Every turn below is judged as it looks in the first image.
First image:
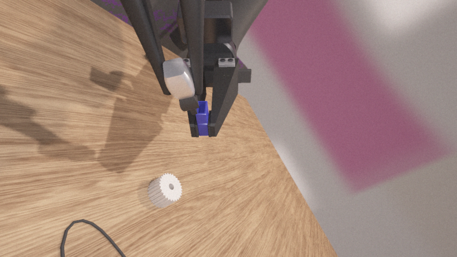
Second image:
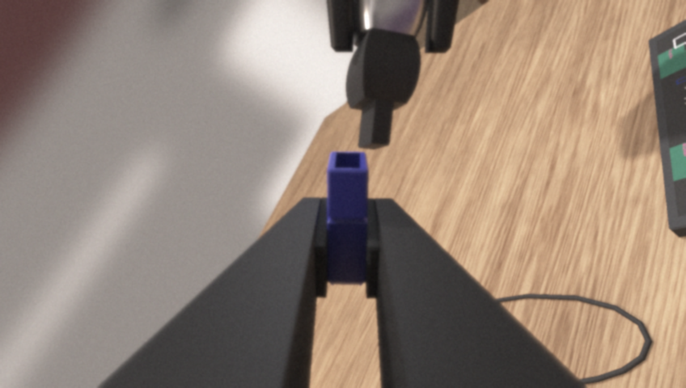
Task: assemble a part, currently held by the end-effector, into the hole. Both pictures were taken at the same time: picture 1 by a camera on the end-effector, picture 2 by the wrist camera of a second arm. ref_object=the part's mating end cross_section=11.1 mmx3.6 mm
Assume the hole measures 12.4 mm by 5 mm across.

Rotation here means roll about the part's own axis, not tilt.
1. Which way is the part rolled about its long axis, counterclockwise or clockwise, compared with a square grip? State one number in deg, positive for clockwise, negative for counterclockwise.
-13
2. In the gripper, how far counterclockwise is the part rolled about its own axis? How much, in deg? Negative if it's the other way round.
+13
